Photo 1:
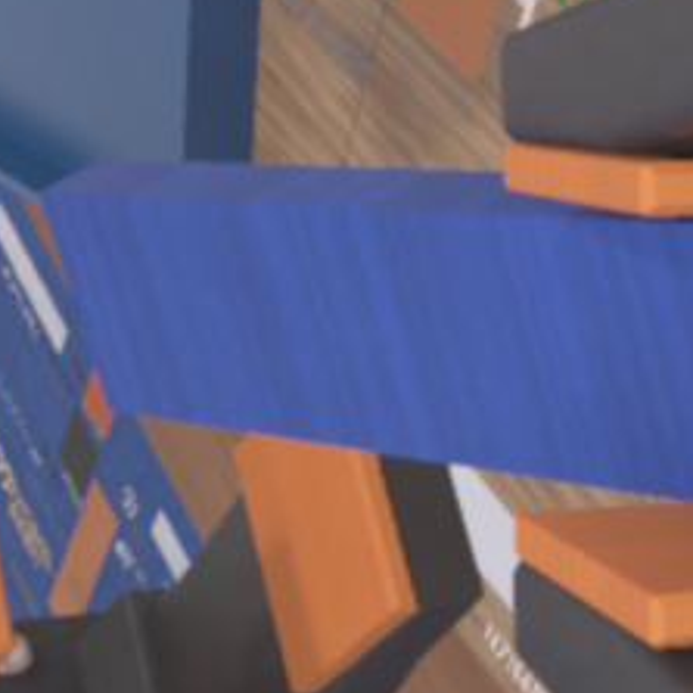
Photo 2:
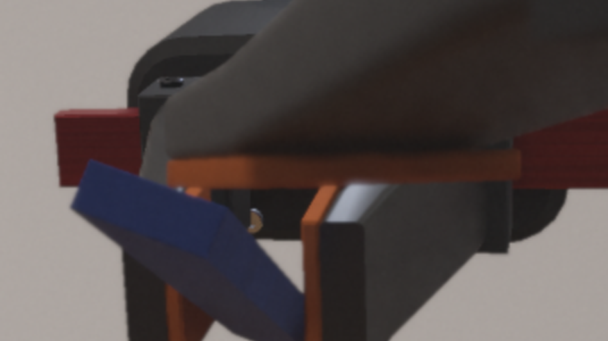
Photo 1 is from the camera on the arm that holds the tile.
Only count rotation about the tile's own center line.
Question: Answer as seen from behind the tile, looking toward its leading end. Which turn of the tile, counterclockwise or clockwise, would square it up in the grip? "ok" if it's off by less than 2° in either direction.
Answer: Clockwise

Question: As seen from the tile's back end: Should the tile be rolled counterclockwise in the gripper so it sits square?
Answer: No

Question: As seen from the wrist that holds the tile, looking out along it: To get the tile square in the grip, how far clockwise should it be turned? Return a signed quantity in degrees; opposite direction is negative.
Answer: 19.0
